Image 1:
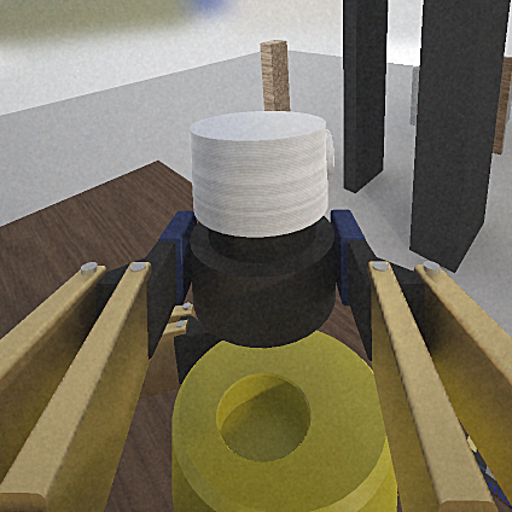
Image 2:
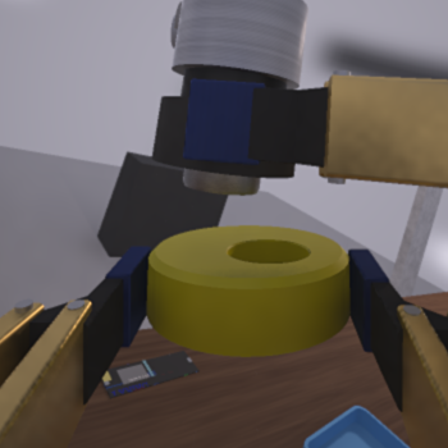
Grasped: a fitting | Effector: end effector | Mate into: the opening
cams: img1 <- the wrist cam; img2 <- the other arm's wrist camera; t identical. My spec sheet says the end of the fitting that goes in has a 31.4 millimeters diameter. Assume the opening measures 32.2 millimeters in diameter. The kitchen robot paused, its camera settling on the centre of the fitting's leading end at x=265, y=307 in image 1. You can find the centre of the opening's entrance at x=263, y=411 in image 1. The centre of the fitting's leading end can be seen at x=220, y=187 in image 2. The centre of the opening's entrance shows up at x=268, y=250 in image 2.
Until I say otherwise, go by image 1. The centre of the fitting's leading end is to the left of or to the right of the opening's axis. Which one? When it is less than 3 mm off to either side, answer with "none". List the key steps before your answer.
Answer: Tip at x=265, y=307, opening at x=263, y=411
Gap along the axis ≈ 23.7 mm
Pushed straight in, it lands at x=266, y=367
Its miss has a component of 3.3 px right
Scale that way ≈ 2.62 px/mm
Offset = 3.3 / 2.62 = 1.3 mm
So: none
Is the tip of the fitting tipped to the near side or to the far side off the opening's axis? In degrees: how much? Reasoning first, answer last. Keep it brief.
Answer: If it were straight, the fitting would be seen about 59° from end-on
It's seen about 52° from end-on
Its rear end leans 59 - 52 = 7° to the near side, so its tip points to the far side
So: 7° to the far side
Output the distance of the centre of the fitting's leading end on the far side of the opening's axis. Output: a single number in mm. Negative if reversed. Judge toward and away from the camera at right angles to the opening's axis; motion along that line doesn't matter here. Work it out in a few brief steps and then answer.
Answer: Image 1: tip at x=265, y=307, opening at x=263, y=411
Image 2: tip at x=220, y=187, opening at x=268, y=250
Let g be the gap along the axis, d the offset away from image 1's camera, and s the offset to the right in image 1
s ≈ 1.3 mm
In image 1 it looks 30.6 mm out along the axis: 0.75 g + 0.66 d = 30.6
In image 2 it looks -19.3 mm across the axis (right is positive): -1.0 d = -19.3
Solving: g = 23.8 mm, d = 19.3 mm
So: 19.3
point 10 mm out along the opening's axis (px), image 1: x=263, y=381
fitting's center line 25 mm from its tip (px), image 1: x=262, y=249
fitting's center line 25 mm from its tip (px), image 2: x=229, y=127
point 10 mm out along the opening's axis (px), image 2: x=268, y=223
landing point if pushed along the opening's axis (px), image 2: x=219, y=248
